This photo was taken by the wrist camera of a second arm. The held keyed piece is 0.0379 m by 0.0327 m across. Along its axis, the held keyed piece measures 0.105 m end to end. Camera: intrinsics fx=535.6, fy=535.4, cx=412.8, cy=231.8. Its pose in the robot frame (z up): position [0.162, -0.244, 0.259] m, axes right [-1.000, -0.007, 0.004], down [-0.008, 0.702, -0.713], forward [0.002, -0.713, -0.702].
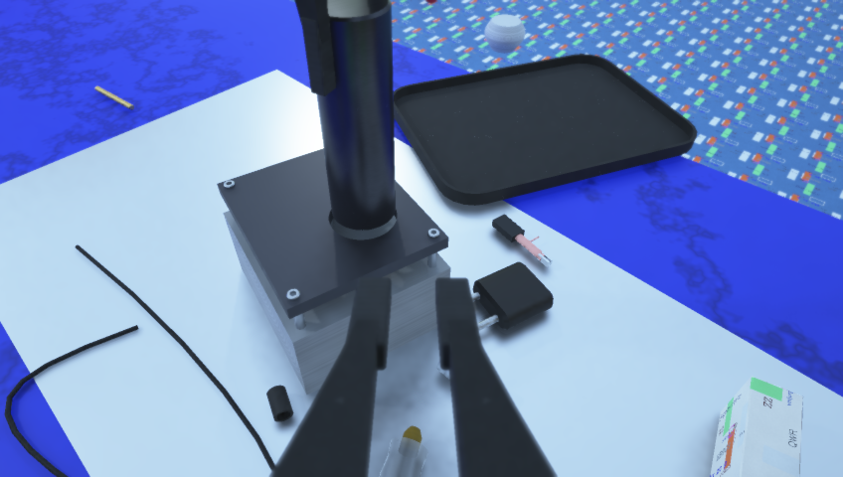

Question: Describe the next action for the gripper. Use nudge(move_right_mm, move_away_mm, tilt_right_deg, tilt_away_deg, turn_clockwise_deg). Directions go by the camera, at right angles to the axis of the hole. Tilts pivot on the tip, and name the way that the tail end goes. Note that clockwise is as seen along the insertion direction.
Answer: nudge(-0.7, -0.4, 0, 0, 0)
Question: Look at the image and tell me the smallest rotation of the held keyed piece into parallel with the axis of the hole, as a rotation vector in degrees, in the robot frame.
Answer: [0, 0, 0]
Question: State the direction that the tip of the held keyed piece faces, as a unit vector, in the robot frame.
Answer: [0.00, 0.01, -1.00]
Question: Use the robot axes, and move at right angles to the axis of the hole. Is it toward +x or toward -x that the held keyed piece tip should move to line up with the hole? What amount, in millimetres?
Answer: +x, 0.7 mm
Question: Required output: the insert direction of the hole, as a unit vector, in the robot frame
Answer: [0.00, 0.00, -1.00]
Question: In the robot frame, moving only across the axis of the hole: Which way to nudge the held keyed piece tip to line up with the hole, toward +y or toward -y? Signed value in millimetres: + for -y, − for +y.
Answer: -0.5
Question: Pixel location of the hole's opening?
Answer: [363, 215]
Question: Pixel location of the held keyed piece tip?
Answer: [363, 209]
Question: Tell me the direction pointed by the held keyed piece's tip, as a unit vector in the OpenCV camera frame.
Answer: [-0.01, 0.72, 0.70]
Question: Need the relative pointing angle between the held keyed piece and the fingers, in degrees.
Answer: 0°
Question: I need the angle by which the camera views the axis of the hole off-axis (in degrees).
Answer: 47°
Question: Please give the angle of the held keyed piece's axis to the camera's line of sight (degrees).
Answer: 48°
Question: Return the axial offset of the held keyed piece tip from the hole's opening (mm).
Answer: 3.5 mm
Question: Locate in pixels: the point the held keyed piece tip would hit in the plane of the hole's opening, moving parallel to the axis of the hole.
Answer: [364, 215]
